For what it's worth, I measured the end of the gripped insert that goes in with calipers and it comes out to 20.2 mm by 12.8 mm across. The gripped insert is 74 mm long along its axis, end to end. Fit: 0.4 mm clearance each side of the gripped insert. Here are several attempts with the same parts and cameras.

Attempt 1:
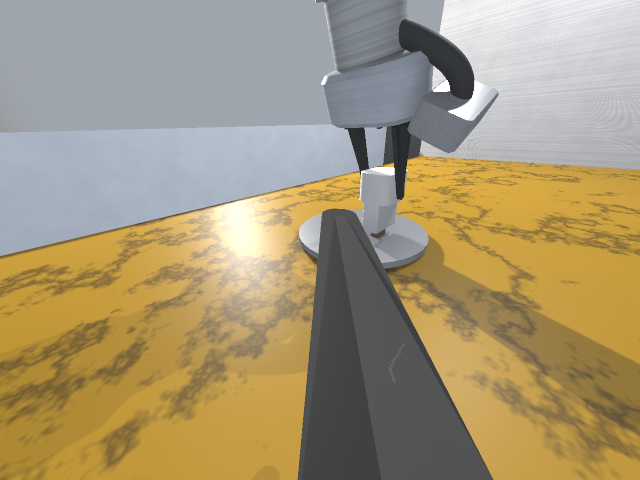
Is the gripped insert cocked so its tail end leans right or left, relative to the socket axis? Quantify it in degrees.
0.1° right

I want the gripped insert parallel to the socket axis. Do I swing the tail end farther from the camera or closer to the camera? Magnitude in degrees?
0.1° farther

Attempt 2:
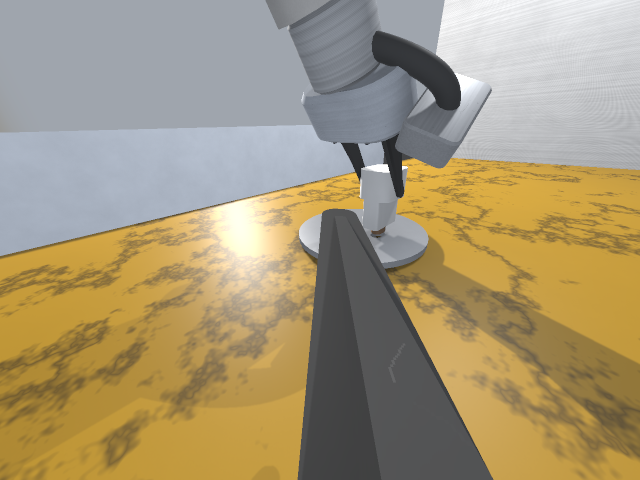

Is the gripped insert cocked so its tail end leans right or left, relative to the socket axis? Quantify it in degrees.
0.0°

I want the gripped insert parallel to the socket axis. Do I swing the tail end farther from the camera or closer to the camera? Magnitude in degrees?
0.0°

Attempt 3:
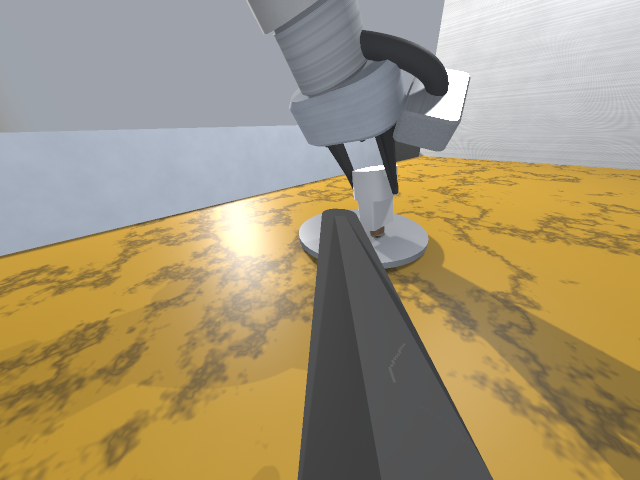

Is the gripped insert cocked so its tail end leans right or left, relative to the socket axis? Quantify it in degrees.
7.2° left

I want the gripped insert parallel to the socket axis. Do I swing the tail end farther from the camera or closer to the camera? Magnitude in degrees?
3.5° closer
